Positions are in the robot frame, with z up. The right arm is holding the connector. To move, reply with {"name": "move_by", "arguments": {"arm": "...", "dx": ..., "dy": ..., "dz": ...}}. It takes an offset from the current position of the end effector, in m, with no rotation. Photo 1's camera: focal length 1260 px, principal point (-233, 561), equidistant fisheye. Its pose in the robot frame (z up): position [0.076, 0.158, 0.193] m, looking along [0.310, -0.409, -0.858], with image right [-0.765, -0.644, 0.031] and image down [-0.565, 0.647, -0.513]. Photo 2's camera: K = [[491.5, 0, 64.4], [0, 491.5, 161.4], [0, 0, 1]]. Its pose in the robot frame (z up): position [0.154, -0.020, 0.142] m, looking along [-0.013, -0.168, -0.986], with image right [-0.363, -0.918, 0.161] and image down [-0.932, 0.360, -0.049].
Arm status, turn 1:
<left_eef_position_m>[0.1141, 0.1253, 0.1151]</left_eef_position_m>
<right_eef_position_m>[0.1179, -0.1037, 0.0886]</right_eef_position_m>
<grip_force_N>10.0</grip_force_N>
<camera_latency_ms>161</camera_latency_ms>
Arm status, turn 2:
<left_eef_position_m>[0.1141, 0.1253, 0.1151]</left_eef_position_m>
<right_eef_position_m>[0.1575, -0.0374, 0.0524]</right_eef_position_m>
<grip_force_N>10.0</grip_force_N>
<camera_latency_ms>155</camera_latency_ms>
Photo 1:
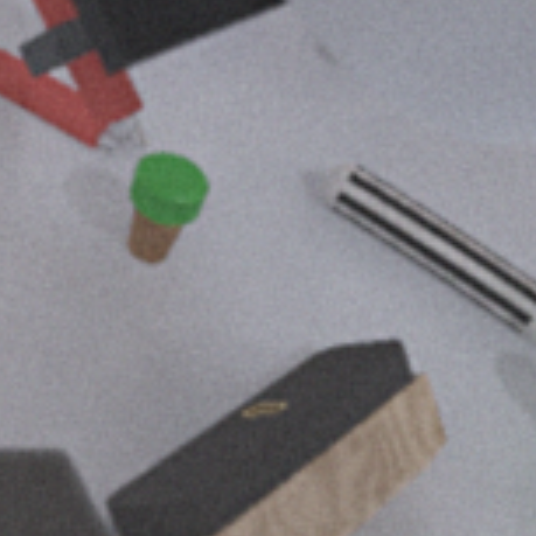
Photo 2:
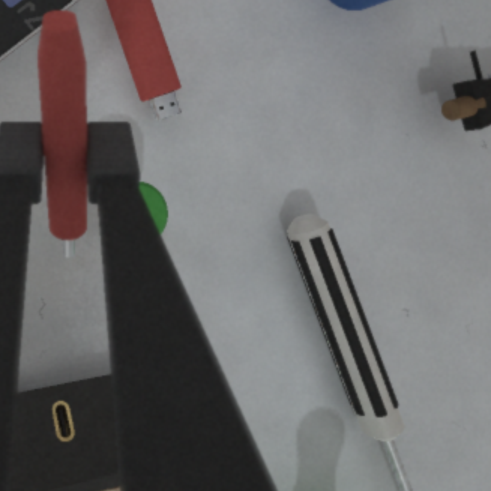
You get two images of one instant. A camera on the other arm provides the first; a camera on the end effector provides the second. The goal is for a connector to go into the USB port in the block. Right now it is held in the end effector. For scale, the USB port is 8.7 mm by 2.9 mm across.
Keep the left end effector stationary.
{"name": "move_by", "arguments": {"arm": "left", "dx": 0.0000, "dy": 0.0000, "dz": 0.0000}}
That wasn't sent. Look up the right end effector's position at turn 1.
[0.1179, -0.1037, 0.0886]
